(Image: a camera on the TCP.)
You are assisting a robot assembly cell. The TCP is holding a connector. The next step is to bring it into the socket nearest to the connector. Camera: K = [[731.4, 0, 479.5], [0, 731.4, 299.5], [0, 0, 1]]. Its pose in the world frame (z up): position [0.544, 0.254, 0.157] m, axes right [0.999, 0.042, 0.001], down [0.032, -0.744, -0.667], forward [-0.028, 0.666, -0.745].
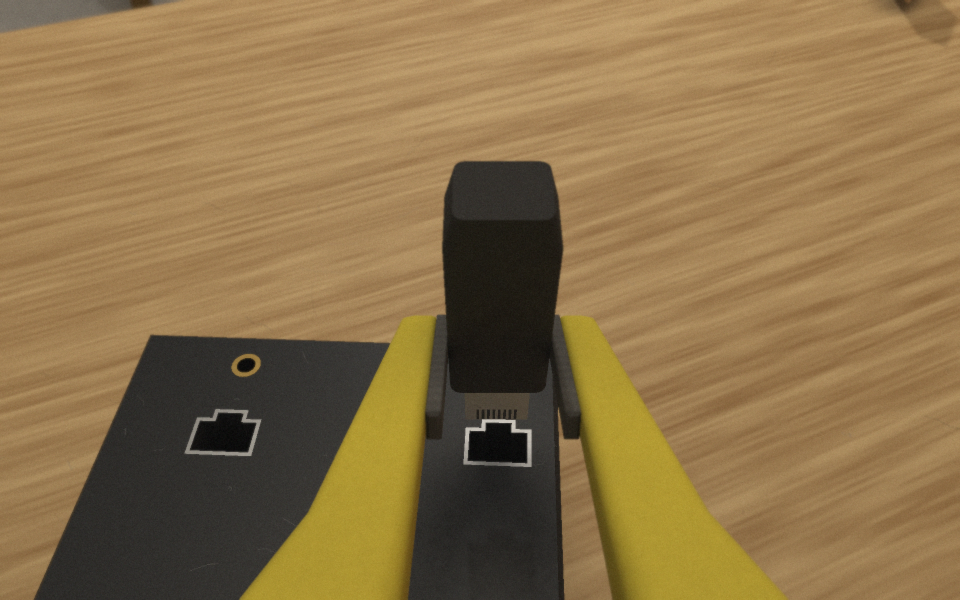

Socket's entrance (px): (497, 446)
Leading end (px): (496, 404)
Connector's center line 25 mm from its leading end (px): (498, 326)
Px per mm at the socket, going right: 4.9
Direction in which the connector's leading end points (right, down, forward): [0.00, 0.63, 0.78]
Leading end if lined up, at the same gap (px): (499, 407)
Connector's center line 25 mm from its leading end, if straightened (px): (498, 320)
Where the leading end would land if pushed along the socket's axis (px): (494, 444)

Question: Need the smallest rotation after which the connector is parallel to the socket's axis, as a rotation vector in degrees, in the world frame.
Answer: [-3, 0, 0]

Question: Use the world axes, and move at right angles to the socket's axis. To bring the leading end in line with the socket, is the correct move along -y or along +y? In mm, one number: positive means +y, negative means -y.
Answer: -0.4

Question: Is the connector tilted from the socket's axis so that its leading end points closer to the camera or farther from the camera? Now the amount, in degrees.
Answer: 3° farther

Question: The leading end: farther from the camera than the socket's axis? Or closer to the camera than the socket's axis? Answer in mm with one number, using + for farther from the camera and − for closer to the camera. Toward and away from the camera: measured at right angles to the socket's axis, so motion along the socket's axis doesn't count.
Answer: 0.4

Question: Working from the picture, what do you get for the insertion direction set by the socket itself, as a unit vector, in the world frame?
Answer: [0.00, 0.00, -1.00]

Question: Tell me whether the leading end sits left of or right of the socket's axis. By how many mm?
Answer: 0.7 mm left

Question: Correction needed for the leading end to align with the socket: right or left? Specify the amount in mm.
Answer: 0.7 mm right

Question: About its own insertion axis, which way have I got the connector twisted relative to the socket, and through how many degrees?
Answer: Counterclockwise, through 2 degrees.

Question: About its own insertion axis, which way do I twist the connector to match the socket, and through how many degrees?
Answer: Clockwise, through 2 degrees.
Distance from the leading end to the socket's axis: 0.8 mm
